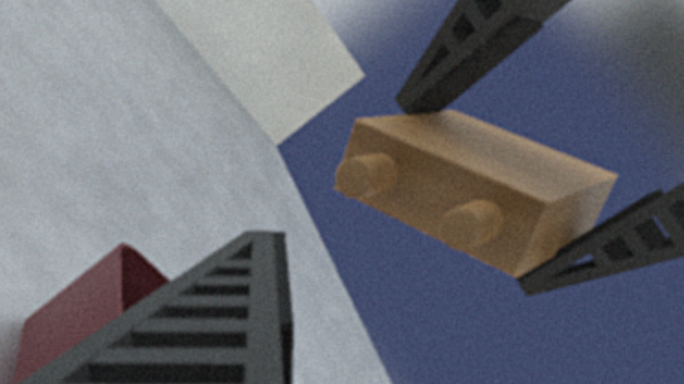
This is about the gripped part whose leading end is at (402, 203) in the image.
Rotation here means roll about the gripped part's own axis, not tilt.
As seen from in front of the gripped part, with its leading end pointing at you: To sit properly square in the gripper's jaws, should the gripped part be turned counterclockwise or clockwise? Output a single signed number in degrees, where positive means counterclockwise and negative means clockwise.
-31.9
